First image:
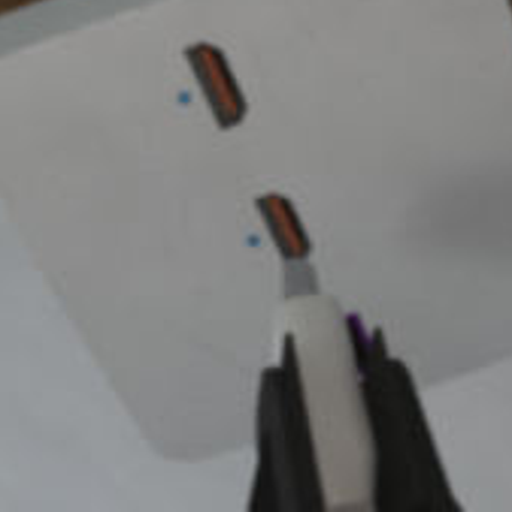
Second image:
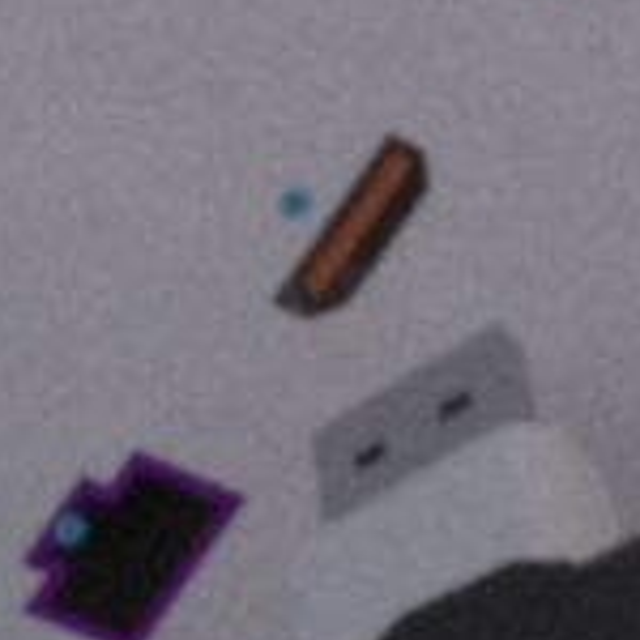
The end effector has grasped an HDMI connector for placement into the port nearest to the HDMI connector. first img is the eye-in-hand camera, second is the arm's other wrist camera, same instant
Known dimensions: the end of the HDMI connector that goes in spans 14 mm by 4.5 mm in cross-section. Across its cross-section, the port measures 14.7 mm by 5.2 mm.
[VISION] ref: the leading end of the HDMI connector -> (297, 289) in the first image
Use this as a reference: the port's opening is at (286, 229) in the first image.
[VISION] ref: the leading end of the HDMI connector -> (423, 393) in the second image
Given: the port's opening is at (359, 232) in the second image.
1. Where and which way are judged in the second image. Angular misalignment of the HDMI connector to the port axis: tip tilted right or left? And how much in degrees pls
right, 8 degrees

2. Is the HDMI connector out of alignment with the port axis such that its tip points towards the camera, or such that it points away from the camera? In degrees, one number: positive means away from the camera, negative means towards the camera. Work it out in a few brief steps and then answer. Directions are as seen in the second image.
Tip at (423, 393)
10 mm back along its center line: (449, 535)
If it were straight, that would be at (469, 513)
The difference has a component of 14.2 px away from the camera
At about 14.0 px/mm, that's 14.2 / 14.0 = 1.0 mm
Its rear end leans asin(1.0 / 10) = 6° that way, so its tip points towards the camera
=> -6

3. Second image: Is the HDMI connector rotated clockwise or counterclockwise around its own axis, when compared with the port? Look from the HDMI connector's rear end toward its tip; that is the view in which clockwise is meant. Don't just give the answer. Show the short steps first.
Across its tip, its midline runs from (330, 448) to (517, 337)
Matched to the port, that would run from (356, 466) to (491, 318)
So it's rolled about 19° clockwise
=> clockwise
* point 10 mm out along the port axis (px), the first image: (292, 267)
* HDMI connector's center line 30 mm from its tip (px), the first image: (331, 458)
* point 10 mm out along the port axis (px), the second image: (396, 331)
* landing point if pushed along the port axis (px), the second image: (362, 233)
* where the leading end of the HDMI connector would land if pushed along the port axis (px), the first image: (287, 228)
